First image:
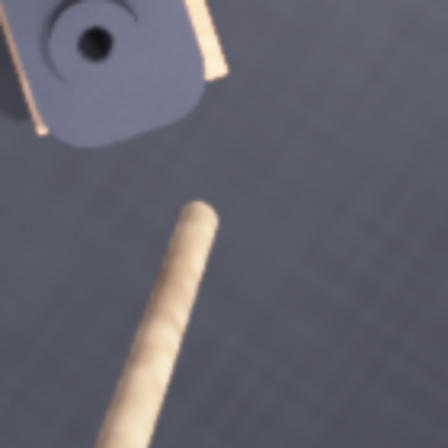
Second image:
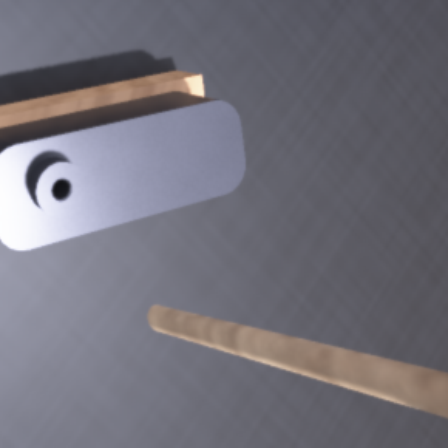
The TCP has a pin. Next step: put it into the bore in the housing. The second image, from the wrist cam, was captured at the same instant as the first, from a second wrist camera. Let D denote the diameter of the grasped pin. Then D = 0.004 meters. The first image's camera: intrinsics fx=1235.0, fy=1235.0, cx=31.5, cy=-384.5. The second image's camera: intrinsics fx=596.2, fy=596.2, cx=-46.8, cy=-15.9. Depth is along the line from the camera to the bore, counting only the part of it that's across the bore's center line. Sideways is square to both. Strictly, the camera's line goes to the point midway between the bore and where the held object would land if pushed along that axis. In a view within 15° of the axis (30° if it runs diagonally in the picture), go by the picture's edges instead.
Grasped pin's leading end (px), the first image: [199, 217]
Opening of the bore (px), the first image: [96, 45]
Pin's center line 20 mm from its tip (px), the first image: [162, 327]
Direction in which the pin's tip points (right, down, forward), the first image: [0.31, -0.07, 0.95]
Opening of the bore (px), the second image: [61, 189]
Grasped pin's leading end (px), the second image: [156, 317]
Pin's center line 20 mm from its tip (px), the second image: [238, 339]
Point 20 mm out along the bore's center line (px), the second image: [104, 218]
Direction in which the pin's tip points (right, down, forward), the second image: [-0.29, 0.34, 0.89]
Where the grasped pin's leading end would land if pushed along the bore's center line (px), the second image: [45, 225]
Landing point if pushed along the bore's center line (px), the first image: [157, 63]

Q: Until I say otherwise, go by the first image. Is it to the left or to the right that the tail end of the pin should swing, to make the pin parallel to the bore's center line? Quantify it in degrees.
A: 19 degrees right

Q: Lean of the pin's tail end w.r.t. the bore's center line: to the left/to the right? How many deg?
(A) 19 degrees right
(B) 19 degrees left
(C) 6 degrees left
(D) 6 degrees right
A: B

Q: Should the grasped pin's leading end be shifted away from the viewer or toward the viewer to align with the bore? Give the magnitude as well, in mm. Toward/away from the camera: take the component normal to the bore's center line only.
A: 4.6 mm toward

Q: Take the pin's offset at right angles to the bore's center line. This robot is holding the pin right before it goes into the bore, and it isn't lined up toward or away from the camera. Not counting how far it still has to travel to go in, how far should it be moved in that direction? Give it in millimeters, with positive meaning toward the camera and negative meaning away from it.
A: +4.6 mm

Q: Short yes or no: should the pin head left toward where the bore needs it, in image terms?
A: Yes
